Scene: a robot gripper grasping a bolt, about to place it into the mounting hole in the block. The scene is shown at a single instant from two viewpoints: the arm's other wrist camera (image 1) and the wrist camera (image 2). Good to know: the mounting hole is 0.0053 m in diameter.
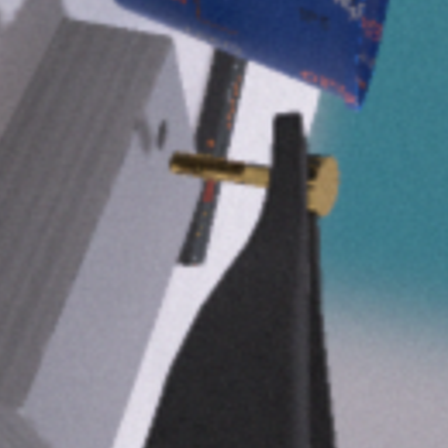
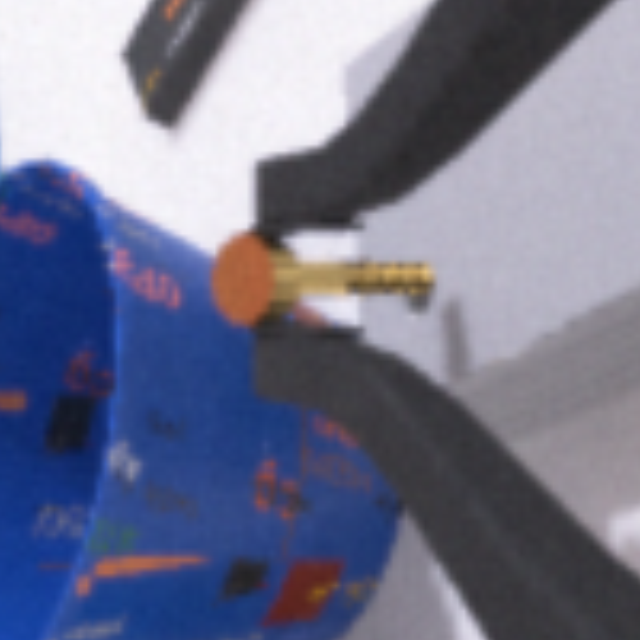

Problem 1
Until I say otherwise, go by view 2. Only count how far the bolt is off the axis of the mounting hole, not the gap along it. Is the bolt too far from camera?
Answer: No
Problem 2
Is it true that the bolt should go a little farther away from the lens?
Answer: Yes
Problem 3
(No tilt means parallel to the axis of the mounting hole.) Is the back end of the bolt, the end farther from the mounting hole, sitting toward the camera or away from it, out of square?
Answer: Toward the camera
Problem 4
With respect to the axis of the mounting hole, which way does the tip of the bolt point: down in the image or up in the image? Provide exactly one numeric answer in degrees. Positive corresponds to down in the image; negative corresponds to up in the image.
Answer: -10
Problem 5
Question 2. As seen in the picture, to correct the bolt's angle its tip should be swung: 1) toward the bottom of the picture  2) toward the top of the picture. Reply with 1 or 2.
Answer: 1
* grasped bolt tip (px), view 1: x=174, y=162
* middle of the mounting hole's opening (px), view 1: x=162, y=133
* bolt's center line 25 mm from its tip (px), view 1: x=309, y=183
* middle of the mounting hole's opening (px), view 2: x=417, y=293
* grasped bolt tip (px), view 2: x=421, y=278
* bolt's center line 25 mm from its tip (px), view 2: x=263, y=278
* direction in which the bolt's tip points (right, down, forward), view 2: [0.71, 0.00, 0.70]
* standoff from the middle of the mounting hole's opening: 4 mm
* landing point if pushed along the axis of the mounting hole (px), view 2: x=450, y=286
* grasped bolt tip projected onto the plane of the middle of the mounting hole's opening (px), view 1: x=150, y=157
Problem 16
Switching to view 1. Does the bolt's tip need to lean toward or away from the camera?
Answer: It needs to lean toward the camera.
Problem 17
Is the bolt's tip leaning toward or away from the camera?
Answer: It's leaning away from the camera.
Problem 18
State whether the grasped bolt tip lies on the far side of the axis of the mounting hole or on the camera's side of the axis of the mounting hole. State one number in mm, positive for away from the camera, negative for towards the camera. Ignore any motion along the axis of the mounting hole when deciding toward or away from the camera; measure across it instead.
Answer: -4
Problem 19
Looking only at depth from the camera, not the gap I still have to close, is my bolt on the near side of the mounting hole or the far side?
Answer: It's on the near side.
